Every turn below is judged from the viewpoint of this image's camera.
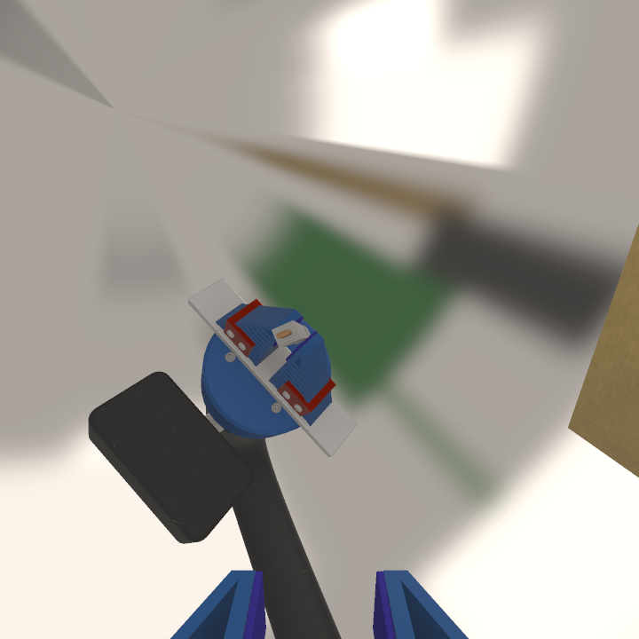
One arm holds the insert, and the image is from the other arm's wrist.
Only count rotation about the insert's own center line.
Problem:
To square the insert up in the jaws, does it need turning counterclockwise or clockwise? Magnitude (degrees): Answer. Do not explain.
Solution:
Counterclockwise, 19 deg
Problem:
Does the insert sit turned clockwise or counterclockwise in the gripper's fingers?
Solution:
Clockwise
